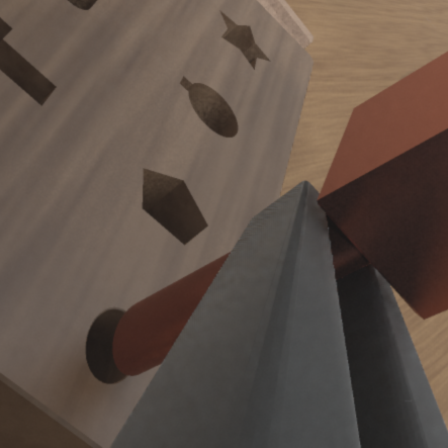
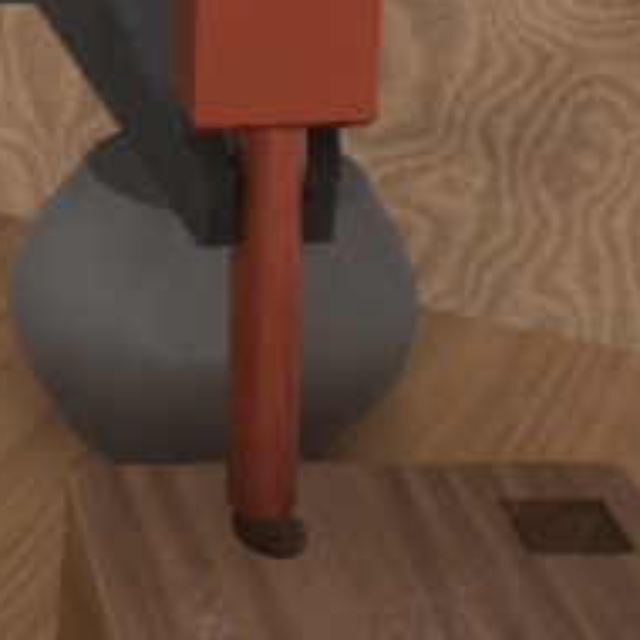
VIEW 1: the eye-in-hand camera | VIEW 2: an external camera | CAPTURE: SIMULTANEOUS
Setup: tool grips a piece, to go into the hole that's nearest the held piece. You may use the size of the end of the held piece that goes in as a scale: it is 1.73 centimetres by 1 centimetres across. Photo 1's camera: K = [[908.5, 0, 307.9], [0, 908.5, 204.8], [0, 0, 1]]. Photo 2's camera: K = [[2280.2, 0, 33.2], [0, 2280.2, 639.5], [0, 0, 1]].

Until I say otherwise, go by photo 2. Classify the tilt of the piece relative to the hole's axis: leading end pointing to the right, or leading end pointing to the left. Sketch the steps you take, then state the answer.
Leading end at [260, 497]
50 mm back along its center line: [268, 158]
If it were straight, that would be at [301, 173]
The difference has a component of 34.5 px to the left
At about 7.33 px/mm, that's 34.5 / 7.33 = 4.7 mm
Its rear end leans asin(4.7 / 50) = 5° that way, so its leading end points to the right
Answer: Right
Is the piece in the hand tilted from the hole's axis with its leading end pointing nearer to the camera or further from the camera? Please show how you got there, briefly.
If it were straight, the piece would be seen about 62° from end-on
It's seen about 69° from end-on
Its rear end leans 69 - 62 = 7° further from the camera, so its leading end points nearer to the camera
Answer: Nearer
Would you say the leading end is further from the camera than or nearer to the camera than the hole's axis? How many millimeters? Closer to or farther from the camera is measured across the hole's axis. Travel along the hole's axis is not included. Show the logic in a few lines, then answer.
Photo 2: leading end at [260, 497], hole at [269, 528]
Photo 1: leading end at [139, 337], hole at [113, 344]
Let g be the gap along the axis, d the offset away from photo 2's camera, and s the offset to the right in photo 2
s ≈ -1.9 mm
In photo 2 it looks 4.3 mm out along the axis: 0.88 g + 0.48 d = 4.3
In photo 1 it looks 4.5 mm out along the axis: 0.75 g - 0.66 d - 0.08 s = 4.5
Solving: g = 5.2 mm, d = -0.6 mm
Answer: Nearer, 0.6 mm
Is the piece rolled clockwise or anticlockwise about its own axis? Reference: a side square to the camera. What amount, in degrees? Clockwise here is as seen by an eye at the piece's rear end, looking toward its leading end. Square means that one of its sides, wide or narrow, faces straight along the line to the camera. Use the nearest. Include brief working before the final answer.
Across its leading end, its midline runs from [227, 499] to [293, 496]
Square to the camera, that would run from [227, 497] to [294, 498]
So it's rolled about 10° anticlockwise
Answer: Anticlockwise, 10°
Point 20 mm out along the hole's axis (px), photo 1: [185, 291]
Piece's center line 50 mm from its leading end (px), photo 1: [349, 229]
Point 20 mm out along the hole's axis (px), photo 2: [285, 406]
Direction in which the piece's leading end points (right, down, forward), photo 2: [0.02, 0.91, 0.41]
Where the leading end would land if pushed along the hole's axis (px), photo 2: [256, 528]
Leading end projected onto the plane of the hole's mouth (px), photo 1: [121, 350]
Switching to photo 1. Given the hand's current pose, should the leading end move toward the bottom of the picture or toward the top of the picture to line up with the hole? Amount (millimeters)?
Up, 1.8 mm
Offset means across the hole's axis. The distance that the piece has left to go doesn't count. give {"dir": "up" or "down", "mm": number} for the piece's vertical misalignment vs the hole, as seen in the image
{"dir": "down", "mm": 1.8}
